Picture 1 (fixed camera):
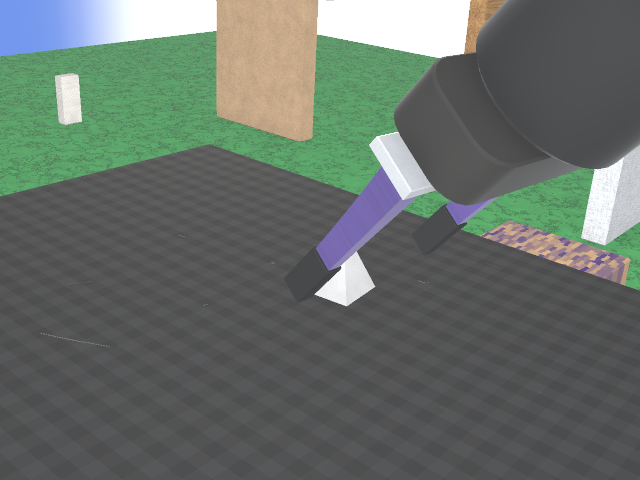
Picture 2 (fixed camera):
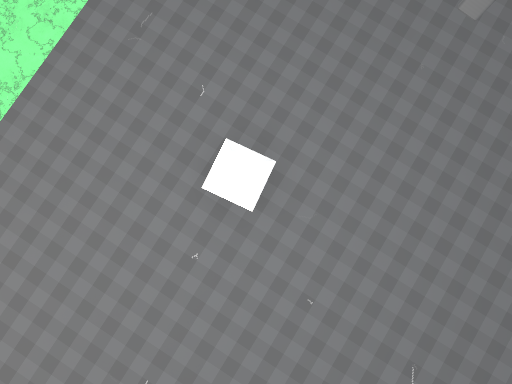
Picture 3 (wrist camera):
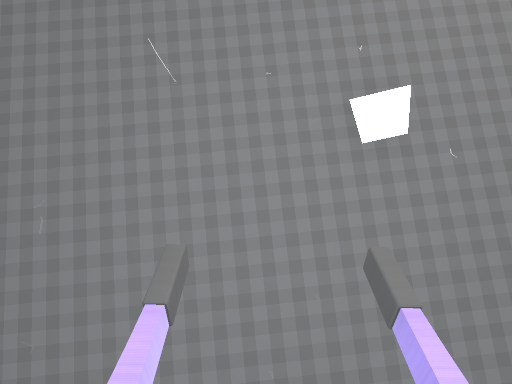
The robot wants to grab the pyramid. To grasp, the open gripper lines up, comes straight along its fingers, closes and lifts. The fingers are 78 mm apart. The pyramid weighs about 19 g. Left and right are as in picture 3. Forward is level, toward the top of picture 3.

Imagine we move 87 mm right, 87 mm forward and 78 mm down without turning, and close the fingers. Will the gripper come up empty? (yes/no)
yes
